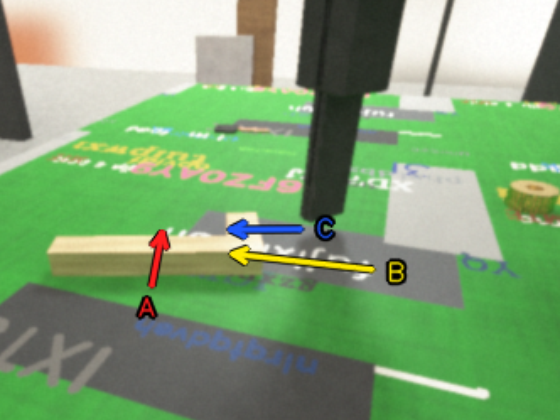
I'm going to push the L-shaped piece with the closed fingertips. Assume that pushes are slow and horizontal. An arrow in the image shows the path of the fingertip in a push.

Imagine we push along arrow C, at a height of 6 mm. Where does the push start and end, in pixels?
From (300, 229) to (231, 229)

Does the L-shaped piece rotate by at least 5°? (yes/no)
yes
